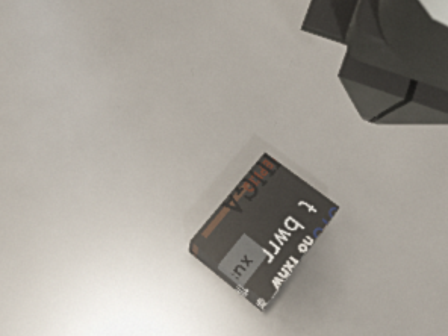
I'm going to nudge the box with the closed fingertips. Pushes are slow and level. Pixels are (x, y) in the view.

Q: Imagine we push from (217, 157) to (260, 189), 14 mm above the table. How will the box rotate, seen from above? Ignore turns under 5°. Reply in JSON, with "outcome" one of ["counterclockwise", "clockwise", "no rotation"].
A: {"outcome": "clockwise"}
